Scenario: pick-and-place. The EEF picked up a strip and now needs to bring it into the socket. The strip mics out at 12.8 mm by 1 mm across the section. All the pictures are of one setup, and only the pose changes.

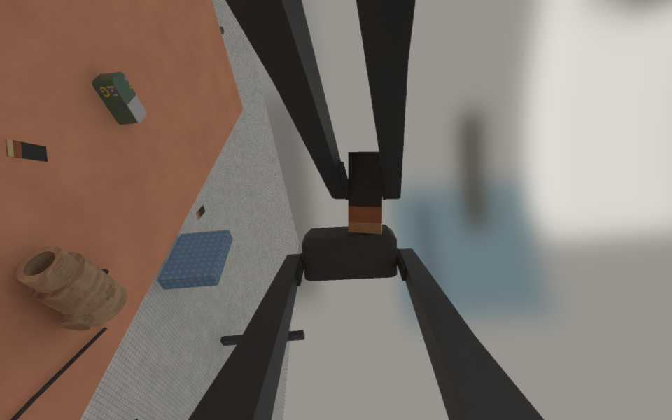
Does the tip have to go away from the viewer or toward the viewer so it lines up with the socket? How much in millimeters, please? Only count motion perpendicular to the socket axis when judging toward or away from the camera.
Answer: 0.4 mm toward

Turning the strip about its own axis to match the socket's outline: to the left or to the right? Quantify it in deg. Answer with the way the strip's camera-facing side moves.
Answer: 17° right

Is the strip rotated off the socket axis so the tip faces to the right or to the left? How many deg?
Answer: 3° left

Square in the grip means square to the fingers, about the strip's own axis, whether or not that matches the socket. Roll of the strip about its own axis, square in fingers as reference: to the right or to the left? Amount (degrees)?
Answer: 3° left
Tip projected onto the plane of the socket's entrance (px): (364, 233)
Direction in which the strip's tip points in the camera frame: [0.01, 0.99, 0.16]

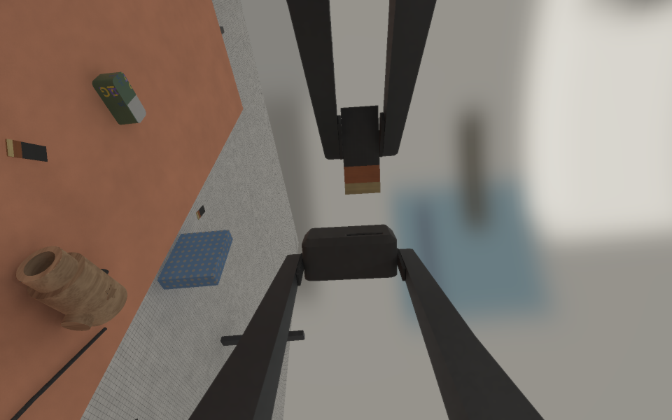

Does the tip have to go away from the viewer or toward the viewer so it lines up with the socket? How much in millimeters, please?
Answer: 0.0 mm

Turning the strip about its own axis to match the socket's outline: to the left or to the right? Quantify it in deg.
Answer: 0°

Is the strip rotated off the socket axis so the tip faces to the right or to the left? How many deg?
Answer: 0°

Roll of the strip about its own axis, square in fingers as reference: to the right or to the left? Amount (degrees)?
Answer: 0°
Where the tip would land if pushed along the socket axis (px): (364, 233)
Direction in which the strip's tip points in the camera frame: [0.06, 0.97, 0.25]

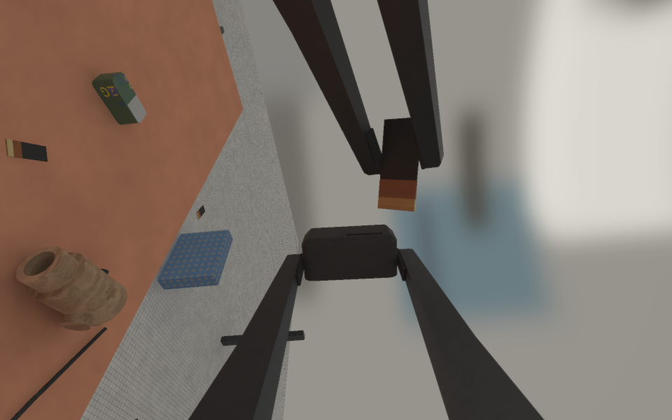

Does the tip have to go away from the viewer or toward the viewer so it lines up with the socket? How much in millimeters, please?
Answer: 9.3 mm away

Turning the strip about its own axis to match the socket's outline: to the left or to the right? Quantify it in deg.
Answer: 31° right

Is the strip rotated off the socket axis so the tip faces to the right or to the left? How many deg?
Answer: 6° left

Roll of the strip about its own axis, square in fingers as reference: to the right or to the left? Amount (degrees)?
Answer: 1° right
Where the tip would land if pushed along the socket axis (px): (396, 242)
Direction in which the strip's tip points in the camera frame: [-0.06, 1.00, 0.07]

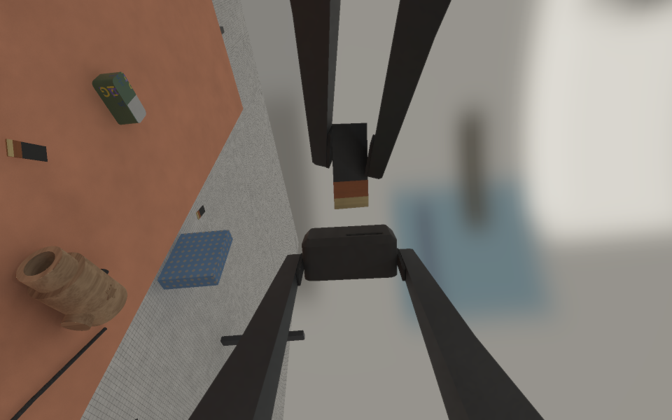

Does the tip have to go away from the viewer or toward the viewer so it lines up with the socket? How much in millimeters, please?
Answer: 0.3 mm toward

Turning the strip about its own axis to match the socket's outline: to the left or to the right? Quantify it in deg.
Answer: 12° left

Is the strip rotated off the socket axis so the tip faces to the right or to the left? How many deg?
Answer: 1° left

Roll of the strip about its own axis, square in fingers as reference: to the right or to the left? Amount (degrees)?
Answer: 21° right
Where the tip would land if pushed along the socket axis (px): (352, 234)
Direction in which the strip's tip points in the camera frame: [0.04, 0.97, 0.23]

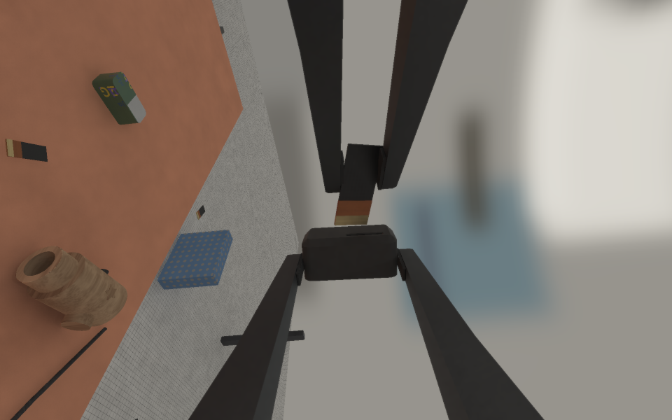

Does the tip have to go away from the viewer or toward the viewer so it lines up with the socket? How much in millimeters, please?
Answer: 1.6 mm away

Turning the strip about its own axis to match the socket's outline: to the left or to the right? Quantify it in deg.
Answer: 20° left

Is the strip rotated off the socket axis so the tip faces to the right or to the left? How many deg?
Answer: 13° left

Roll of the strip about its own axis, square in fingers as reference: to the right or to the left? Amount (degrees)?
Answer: 13° right
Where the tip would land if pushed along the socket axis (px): (351, 235)
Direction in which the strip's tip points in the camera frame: [-0.15, 0.88, 0.45]

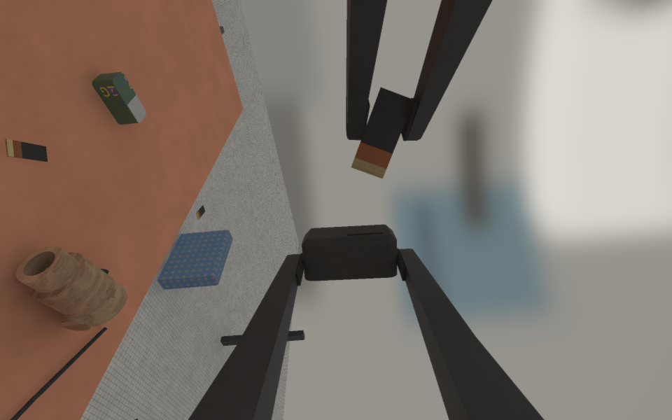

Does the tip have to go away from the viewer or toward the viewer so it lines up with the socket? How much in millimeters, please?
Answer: 7.2 mm toward

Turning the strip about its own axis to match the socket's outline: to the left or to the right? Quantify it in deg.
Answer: 1° right

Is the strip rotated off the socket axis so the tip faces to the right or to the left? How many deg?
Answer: 23° left

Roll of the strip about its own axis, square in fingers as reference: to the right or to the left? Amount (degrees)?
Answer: 9° left
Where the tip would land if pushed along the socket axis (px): (368, 227)
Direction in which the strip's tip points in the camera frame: [-0.33, 0.90, 0.27]

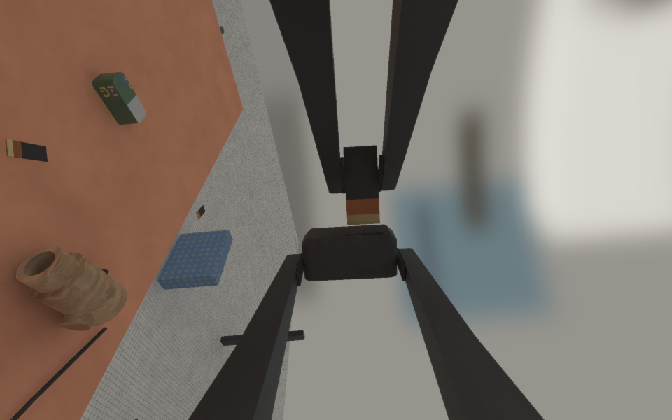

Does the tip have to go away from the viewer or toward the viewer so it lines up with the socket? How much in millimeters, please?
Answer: 5.8 mm toward

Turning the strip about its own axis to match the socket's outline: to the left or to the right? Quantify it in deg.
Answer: 0°

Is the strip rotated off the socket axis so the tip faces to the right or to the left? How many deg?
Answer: 0°

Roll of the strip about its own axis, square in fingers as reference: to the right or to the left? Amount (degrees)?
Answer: 0°
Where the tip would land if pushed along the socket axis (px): (363, 229)
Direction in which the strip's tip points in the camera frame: [0.06, 0.99, 0.15]
